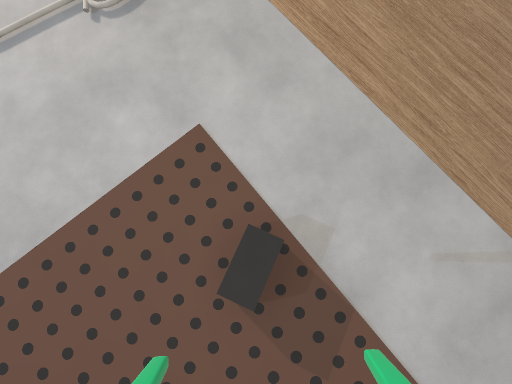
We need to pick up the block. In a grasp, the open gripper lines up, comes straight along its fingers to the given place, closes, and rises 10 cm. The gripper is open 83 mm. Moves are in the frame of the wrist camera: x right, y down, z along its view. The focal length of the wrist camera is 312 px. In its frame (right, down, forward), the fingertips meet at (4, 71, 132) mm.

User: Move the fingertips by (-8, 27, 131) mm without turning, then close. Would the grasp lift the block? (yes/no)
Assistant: no

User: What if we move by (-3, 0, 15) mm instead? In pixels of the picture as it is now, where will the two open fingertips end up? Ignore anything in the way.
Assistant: (170, 343) and (346, 338)

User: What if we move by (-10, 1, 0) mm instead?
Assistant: (144, 362) and (339, 356)

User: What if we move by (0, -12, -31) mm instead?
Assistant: (141, 375) and (397, 366)
